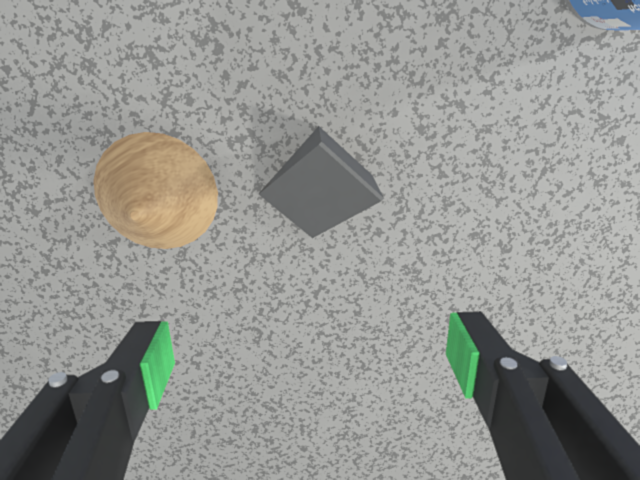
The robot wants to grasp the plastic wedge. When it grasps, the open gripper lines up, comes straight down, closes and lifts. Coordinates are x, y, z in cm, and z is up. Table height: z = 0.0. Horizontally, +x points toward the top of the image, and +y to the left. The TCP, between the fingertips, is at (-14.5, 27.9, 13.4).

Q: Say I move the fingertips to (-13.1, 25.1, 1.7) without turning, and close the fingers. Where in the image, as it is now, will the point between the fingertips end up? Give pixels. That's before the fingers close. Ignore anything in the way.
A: (353, 200)

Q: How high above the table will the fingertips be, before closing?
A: 1.7 cm

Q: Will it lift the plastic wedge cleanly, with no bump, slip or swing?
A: No

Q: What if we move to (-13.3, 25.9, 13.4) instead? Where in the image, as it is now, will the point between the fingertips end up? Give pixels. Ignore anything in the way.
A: (363, 310)

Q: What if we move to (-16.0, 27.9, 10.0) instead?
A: (309, 321)

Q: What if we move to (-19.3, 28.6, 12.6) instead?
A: (294, 420)

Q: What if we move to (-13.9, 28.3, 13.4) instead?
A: (298, 324)
